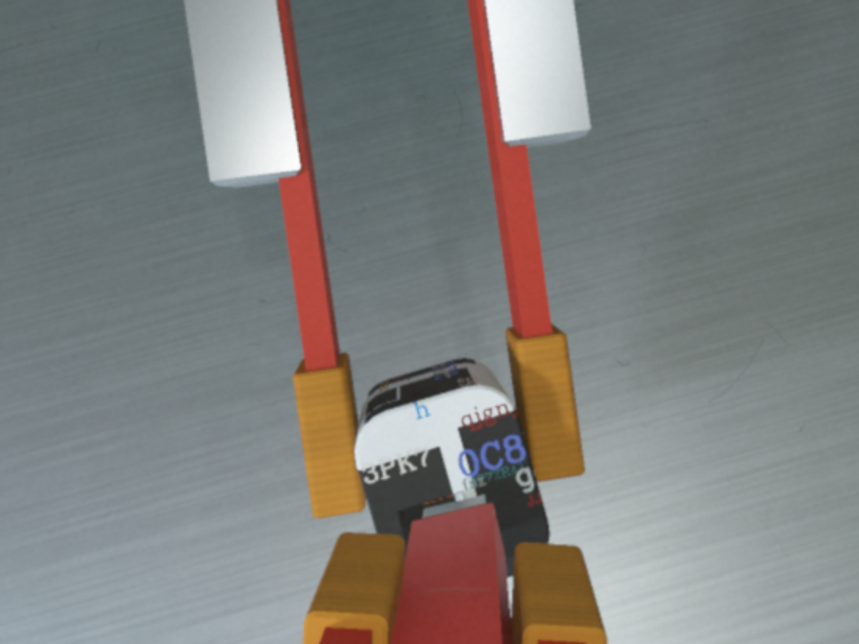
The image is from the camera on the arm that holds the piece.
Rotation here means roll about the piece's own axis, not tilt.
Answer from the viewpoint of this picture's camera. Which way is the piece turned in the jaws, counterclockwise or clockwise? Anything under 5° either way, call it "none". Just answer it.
Counterclockwise
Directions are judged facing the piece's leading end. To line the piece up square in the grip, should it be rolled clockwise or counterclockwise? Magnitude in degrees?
Counterclockwise, 16.3°
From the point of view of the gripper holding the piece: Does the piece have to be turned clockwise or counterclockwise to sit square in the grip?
Clockwise
